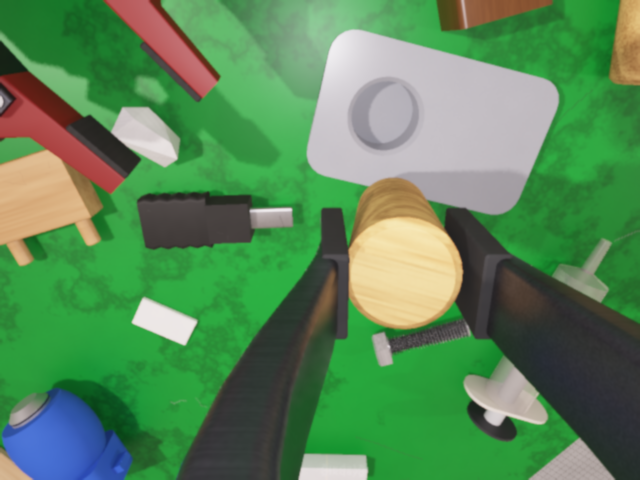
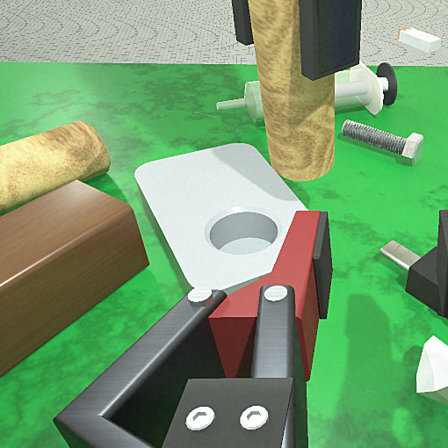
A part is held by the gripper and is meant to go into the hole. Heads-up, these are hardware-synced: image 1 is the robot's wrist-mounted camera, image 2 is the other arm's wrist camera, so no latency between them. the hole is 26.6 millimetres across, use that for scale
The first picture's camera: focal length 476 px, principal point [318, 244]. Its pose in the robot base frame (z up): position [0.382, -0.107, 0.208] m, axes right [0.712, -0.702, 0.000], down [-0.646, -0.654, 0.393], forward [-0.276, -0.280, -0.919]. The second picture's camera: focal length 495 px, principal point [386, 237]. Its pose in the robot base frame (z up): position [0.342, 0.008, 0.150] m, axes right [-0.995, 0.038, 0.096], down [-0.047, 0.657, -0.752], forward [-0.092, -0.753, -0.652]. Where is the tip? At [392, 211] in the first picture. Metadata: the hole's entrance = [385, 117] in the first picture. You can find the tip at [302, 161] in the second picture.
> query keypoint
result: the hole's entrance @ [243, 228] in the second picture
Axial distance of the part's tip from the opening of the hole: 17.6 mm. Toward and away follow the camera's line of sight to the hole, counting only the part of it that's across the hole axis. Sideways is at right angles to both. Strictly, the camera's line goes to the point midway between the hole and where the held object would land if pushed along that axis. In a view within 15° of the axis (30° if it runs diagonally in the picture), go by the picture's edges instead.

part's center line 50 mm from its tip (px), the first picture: [397, 243]
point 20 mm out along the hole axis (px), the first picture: [393, 125]
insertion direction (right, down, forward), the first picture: [0.00, -0.39, 0.92]
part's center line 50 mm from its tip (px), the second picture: [295, 52]
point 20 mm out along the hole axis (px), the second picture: [238, 188]
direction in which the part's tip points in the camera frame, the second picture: [-0.08, 0.61, 0.79]
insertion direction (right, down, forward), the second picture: [-0.10, 0.75, 0.65]
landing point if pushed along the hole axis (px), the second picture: [303, 195]
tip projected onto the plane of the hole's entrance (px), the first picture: [386, 197]
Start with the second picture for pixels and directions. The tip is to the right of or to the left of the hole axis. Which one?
right
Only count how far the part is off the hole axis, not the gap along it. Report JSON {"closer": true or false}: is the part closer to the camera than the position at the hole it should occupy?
{"closer": false}
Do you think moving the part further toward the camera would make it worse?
No
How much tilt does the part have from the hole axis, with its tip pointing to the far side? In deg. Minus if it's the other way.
11
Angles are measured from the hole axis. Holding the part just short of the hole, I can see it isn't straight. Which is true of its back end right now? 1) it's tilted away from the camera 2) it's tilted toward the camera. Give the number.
2
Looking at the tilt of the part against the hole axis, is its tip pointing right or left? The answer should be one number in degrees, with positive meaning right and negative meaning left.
3
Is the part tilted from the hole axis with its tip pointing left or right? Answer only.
right
